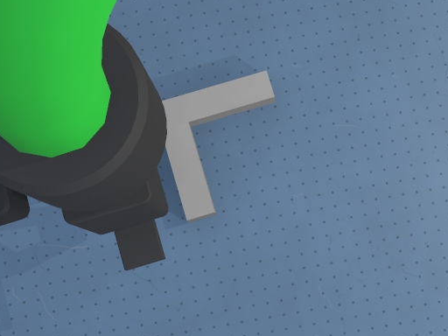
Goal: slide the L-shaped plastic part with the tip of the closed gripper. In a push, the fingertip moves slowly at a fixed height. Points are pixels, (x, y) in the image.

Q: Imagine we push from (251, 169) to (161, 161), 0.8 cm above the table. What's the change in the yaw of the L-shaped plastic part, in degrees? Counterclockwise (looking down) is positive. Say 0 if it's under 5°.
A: -29
